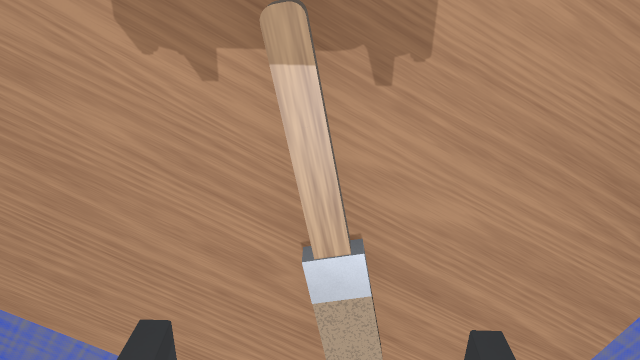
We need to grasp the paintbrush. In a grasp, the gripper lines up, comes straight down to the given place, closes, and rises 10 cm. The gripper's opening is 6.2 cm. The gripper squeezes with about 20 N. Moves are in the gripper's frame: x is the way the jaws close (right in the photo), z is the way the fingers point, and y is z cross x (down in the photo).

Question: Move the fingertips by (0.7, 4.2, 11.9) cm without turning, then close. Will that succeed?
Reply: Yes.

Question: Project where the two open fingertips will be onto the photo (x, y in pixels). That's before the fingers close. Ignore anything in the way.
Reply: (273, 226) and (403, 230)

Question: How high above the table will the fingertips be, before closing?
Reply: 0.7 cm

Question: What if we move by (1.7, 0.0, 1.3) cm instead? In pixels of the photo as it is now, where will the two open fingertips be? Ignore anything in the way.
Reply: (261, 312) and (520, 320)
